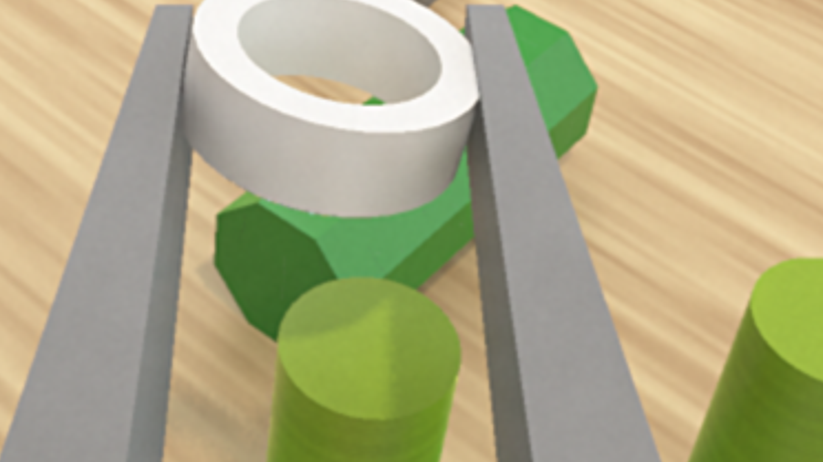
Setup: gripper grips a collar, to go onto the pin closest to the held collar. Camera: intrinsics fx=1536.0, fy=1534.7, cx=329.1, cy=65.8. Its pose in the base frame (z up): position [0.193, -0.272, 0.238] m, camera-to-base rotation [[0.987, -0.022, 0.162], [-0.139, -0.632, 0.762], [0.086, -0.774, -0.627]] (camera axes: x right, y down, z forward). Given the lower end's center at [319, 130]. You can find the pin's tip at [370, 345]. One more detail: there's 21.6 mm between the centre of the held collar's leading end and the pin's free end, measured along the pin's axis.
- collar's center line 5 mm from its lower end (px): [330, 87]
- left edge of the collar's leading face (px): [180, 100]
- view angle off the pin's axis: 41°
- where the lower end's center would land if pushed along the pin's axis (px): [303, 284]
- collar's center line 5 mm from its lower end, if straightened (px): [324, 91]
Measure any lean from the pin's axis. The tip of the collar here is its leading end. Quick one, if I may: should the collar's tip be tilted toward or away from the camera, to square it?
Away
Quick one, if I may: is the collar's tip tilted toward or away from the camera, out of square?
Toward
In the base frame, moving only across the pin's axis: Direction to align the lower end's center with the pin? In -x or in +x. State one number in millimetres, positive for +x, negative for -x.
6
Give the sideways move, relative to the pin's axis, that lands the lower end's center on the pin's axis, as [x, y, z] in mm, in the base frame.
[5.7, -8.6, 0.0]
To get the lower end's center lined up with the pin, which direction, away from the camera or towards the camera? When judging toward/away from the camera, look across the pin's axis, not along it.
towards
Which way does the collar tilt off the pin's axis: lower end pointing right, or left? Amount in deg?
6° left
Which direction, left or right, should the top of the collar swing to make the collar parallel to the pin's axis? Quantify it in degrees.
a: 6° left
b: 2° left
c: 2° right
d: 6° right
a
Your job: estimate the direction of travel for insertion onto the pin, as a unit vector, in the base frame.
[0.00, 0.00, -1.00]
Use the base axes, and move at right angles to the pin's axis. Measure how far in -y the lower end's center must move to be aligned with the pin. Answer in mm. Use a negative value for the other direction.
9
